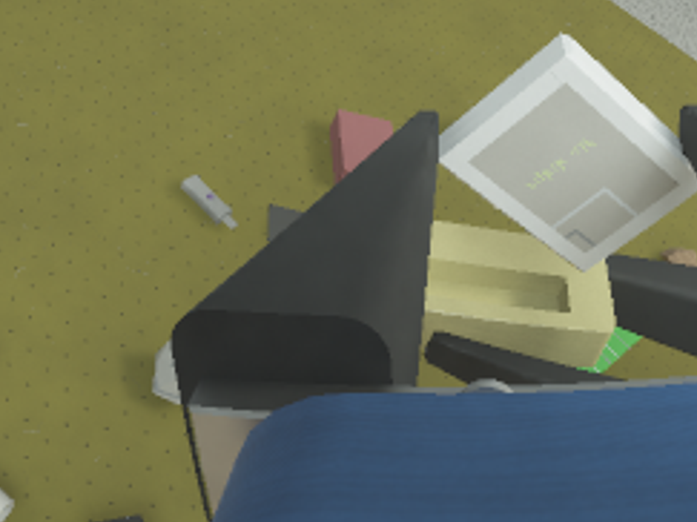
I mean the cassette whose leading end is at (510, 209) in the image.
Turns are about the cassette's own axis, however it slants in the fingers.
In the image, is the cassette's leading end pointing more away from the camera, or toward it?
away
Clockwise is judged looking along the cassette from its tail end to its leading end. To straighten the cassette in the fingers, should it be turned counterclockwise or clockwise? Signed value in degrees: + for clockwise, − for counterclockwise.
0
